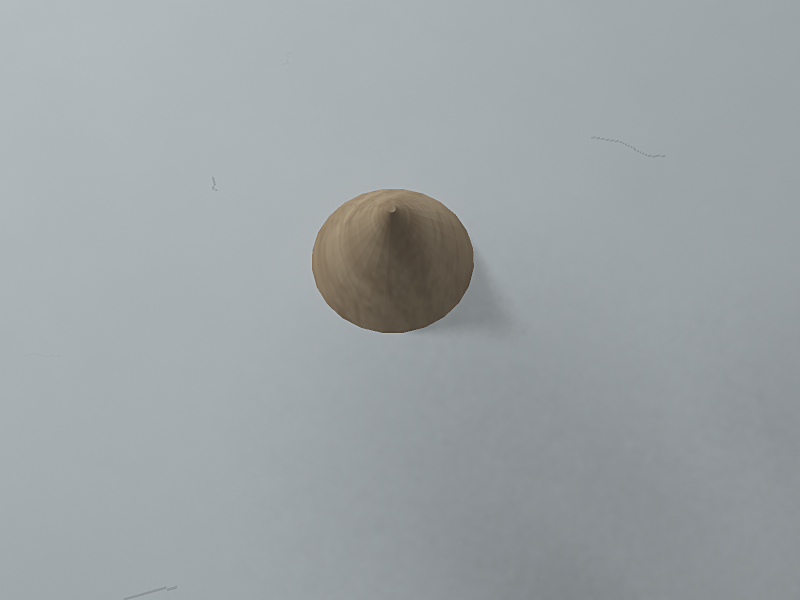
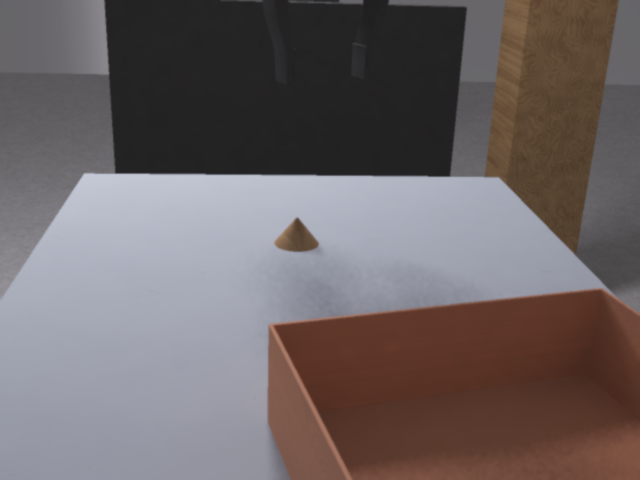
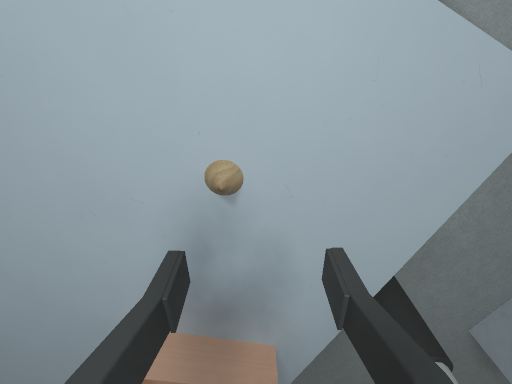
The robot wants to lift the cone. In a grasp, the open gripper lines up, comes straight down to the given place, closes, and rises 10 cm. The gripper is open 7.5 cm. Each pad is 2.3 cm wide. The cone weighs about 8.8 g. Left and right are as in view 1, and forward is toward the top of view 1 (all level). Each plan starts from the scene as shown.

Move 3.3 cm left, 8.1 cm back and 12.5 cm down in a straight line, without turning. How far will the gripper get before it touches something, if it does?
All the way

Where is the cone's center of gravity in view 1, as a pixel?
(392, 246)

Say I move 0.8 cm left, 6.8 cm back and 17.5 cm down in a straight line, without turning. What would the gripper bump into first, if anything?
The table

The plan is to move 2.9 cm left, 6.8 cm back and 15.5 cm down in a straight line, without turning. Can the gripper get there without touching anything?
No
